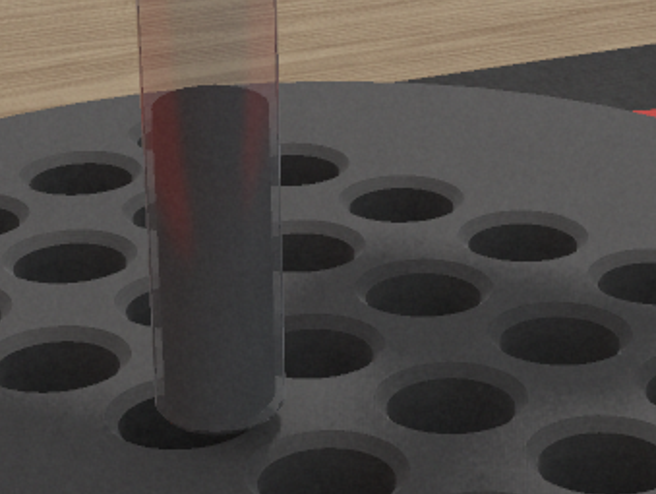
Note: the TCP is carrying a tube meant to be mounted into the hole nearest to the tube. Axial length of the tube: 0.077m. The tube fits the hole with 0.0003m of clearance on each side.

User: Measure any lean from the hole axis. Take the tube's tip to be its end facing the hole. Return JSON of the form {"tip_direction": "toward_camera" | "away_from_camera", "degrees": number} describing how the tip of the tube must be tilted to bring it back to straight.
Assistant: {"tip_direction": "toward_camera", "degrees": 3}
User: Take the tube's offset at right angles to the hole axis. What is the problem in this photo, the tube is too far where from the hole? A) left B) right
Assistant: B
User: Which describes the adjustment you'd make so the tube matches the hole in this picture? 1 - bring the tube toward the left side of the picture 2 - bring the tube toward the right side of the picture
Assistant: 1
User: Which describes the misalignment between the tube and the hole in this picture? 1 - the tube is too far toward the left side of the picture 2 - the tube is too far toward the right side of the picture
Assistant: 2
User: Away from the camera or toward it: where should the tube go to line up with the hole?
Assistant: Away from it
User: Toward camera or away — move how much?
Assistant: 3.3 mm away from the camera.
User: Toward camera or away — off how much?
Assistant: 3.3 mm toward the camera.
